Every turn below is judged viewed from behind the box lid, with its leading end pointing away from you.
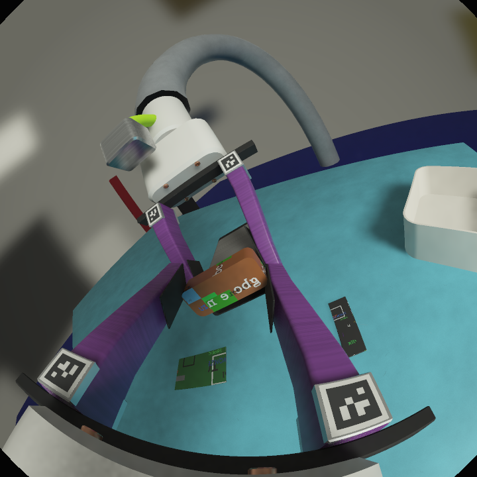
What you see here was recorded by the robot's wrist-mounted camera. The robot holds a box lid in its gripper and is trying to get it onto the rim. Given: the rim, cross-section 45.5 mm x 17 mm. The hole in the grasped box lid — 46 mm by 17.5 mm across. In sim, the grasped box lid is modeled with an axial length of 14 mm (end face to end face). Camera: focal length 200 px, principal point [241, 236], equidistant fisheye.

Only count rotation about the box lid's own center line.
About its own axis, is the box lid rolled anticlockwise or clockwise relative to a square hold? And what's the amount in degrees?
Anticlockwise, 31 degrees
